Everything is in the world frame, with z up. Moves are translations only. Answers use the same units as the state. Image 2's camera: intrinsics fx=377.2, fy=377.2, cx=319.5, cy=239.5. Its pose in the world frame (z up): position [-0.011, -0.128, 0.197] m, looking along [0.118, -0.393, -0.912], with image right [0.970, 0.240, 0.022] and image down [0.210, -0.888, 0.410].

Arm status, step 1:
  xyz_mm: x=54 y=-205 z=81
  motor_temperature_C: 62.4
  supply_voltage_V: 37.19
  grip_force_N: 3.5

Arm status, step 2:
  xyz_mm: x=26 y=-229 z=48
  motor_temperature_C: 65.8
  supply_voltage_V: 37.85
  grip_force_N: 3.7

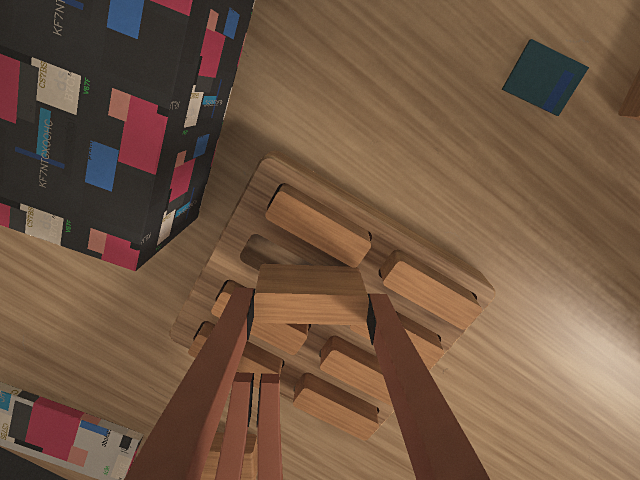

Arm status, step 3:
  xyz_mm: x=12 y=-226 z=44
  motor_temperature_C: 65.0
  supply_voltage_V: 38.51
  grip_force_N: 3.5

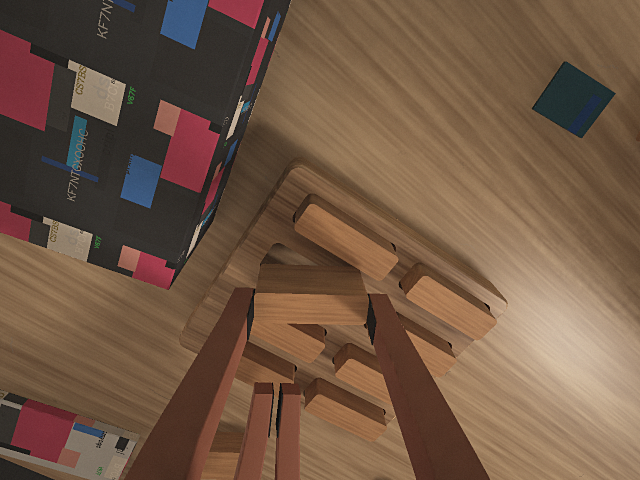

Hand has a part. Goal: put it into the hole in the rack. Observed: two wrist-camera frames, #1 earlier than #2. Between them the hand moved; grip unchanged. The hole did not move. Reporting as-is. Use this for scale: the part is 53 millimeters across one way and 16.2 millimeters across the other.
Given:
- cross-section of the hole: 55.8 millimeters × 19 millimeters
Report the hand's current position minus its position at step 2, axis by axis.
x=-14 y=3 z=-4
